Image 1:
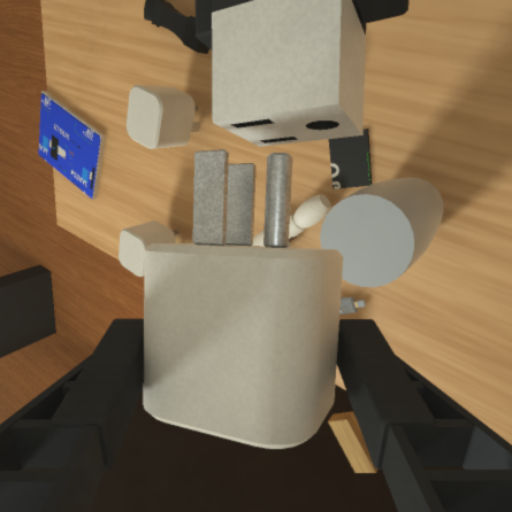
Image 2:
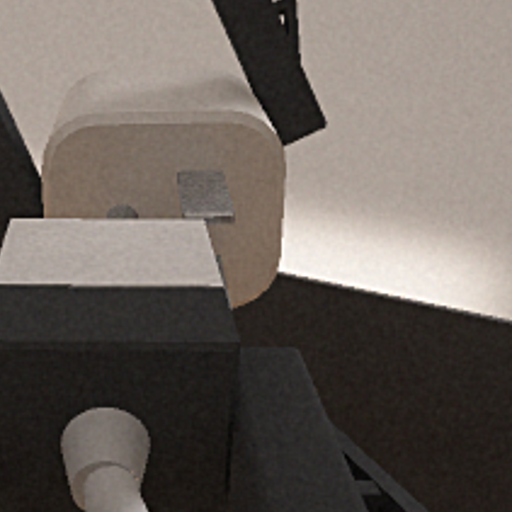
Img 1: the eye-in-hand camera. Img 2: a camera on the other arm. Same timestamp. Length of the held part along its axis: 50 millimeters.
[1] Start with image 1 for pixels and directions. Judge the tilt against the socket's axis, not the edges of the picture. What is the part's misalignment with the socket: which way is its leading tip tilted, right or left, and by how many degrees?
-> Right, 2 degrees
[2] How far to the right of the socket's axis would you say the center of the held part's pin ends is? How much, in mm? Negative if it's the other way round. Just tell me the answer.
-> -8
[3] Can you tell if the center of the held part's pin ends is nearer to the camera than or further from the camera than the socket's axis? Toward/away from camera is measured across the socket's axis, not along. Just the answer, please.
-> Further
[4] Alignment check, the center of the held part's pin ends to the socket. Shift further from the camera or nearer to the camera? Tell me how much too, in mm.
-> Nearer, 1 mm
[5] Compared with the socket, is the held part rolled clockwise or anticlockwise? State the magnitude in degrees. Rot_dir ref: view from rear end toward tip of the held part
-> Clockwise, 2°
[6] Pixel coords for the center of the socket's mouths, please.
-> (291,129)
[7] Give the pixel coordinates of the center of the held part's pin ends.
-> (251,156)
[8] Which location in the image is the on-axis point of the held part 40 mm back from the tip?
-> (243,358)
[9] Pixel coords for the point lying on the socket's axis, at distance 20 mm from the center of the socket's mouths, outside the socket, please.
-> (290,236)
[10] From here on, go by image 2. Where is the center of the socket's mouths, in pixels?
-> (106,297)
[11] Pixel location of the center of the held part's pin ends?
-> (166,267)
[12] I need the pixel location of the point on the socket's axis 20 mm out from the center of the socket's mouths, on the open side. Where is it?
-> (107,237)
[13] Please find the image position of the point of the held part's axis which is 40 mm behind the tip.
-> (159,170)
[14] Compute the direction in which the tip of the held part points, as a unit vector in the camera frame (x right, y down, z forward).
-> [-0.03, 0.40, -0.92]
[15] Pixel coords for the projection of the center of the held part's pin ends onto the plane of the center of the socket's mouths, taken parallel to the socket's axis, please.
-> (169,282)
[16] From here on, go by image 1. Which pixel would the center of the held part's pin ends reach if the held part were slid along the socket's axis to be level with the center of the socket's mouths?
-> (251,131)
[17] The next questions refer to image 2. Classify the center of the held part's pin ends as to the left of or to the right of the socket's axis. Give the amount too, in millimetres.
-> Right, 8 mm
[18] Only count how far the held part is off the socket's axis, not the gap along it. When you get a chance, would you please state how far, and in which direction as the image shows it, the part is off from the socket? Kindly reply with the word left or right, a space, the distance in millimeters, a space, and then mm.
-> right 8 mm
